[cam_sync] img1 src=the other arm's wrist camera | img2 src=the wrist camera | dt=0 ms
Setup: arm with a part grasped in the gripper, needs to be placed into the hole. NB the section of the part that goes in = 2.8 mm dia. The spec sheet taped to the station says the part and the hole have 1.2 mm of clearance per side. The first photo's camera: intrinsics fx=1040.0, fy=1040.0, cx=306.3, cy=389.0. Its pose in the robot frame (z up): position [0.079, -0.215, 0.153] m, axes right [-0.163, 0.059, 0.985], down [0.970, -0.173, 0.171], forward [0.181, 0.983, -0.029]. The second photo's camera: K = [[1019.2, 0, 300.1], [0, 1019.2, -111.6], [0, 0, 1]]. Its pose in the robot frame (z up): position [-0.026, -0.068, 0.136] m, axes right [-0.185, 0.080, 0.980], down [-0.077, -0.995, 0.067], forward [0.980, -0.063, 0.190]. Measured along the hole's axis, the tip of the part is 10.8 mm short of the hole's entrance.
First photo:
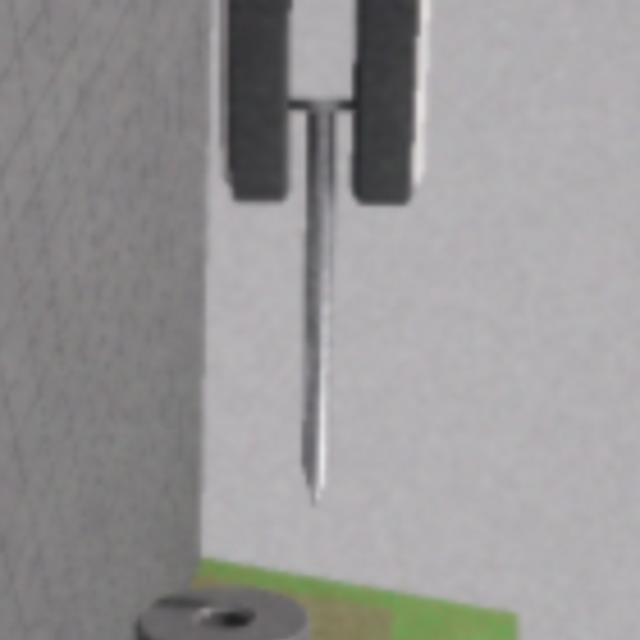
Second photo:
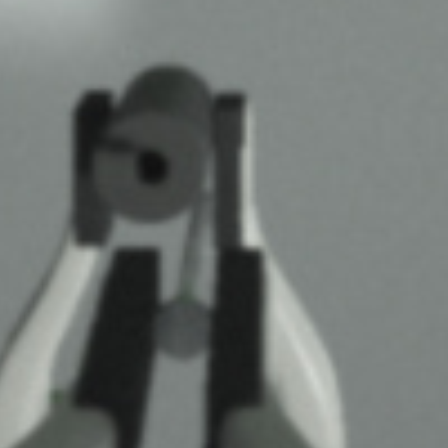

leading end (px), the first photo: (316, 507)
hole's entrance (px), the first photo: (224, 616)
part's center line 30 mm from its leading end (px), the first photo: (320, 190)
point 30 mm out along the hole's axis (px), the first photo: (223, 308)
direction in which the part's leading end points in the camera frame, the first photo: [-0.01, 0.98, 0.18]
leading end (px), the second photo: (205, 190)
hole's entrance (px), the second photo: (149, 168)
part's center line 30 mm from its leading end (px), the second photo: (188, 293)
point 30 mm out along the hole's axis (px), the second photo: (119, 256)
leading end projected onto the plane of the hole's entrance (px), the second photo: (209, 163)
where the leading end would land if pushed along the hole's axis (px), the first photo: (314, 614)

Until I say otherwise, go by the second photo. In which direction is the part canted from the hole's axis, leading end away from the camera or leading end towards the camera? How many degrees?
0.0 degrees

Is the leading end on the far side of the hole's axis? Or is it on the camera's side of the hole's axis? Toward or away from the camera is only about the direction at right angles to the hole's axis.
camera's side

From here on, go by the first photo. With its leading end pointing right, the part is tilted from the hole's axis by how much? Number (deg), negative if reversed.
0.0
